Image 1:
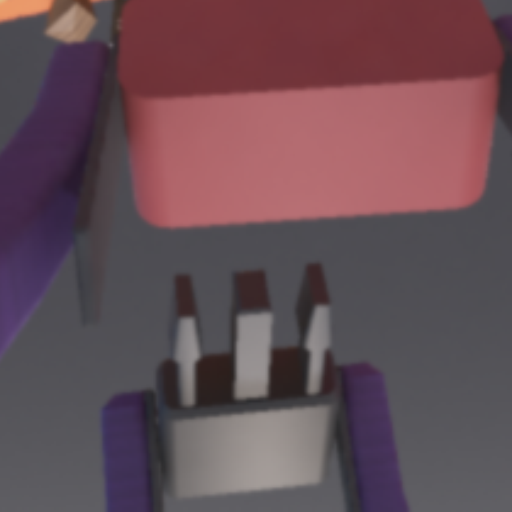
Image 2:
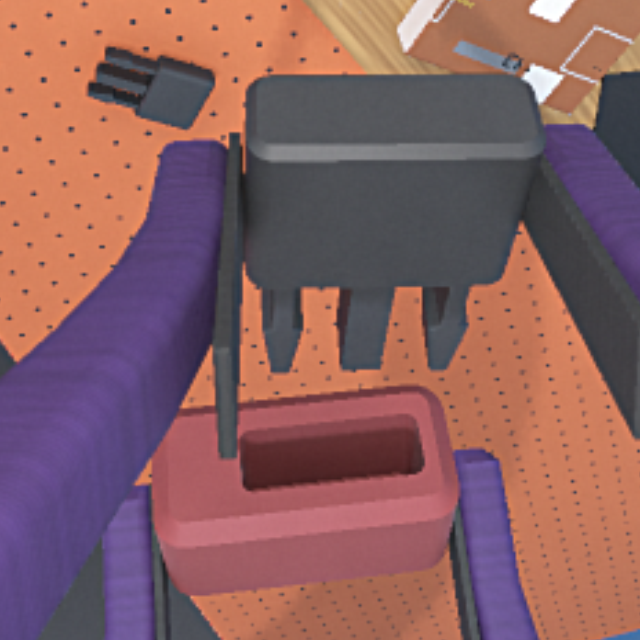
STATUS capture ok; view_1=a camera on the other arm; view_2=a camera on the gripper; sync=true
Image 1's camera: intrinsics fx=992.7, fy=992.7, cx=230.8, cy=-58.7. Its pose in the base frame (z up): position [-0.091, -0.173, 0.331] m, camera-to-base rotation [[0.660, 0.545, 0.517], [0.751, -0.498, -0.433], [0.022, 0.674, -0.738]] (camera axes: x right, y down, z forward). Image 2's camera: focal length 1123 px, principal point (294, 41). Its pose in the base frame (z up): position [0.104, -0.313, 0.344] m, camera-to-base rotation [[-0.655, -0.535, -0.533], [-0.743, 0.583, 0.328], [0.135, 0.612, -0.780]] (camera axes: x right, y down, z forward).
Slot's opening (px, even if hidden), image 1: (273, 171)
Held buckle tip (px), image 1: (251, 289)
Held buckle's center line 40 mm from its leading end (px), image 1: (244, 449)
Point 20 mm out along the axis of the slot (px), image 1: (275, 276)
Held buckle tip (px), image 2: (357, 344)
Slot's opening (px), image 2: (331, 451)
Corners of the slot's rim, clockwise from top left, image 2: (237, 431), (415, 412), (427, 473), (242, 493)
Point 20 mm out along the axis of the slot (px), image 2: (332, 383)
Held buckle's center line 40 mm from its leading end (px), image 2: (390, 135)
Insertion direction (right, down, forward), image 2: [0.02, 0.68, 0.73]
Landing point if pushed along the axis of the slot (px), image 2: (352, 434)
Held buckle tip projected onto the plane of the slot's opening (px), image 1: (246, 160)
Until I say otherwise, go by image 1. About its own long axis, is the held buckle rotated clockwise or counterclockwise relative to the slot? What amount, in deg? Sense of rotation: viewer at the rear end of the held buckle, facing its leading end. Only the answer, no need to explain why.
Clockwise, 4°
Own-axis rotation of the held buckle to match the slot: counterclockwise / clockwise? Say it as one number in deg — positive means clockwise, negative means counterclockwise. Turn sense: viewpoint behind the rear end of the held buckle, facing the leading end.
-4
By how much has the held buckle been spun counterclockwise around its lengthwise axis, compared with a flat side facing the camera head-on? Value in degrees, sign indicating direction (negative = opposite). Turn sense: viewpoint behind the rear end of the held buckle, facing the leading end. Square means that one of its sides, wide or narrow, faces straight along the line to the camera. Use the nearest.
-10
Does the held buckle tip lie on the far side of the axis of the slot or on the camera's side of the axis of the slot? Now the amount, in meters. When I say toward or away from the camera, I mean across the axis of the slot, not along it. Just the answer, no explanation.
Far side, 0.0019 m
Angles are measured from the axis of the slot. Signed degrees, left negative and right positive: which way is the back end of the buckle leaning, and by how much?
-3°
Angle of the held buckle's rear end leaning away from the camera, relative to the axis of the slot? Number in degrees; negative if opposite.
0
